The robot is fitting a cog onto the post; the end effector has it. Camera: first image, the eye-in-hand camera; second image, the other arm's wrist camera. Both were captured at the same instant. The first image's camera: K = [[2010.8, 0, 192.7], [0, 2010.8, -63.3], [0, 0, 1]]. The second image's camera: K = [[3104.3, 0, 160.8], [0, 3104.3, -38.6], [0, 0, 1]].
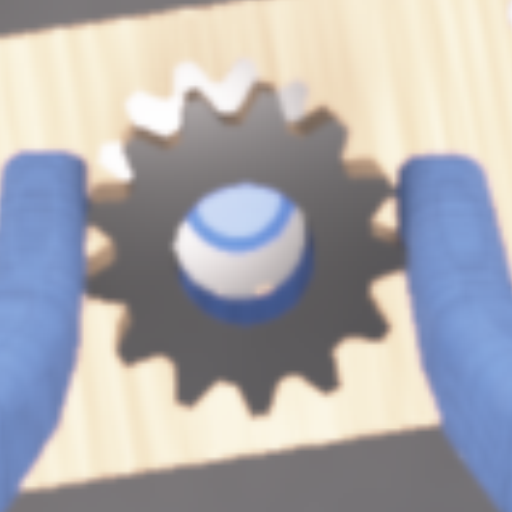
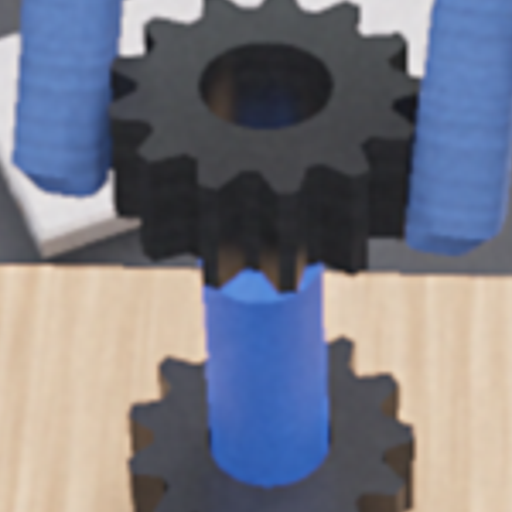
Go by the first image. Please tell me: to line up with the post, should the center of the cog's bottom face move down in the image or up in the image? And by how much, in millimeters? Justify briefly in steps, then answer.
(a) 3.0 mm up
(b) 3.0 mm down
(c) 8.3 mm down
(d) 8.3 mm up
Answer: Leading end at (239, 232), post at (237, 193)
Gap along the axis ≈ 3.3 mm
Pushed straight on, it lands at (238, 230)
Its miss has a component of 37.6 px down in the image
Scale that way ≈ 12.61 px/mm
Offset = 37.6 / 12.61 = 3.0 mm
So: a

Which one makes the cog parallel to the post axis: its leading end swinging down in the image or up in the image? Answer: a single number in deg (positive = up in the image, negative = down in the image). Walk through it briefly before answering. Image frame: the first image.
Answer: Leading end at (239, 232)
10 mm back along its center line: (245, 255)
If it were straight, that would be at (244, 238)
The difference has a component of 17.7 px down in the image
At about 13.79 px/mm, that's 17.7 / 13.79 = 1.3 mm
Its back end leans asin(1.3 / 10) = 7° that way, so its leading end points up in the image
So: -7
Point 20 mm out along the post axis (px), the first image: (248, 199)
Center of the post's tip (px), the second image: (260, 242)
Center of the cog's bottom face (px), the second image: (266, 185)
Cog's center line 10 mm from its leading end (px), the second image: (265, 86)
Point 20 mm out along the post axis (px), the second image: (252, 66)
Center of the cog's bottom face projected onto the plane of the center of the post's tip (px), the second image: (268, 213)

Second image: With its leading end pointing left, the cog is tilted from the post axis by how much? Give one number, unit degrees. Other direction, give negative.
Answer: 1

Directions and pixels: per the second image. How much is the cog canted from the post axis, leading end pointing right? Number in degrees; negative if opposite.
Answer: -1
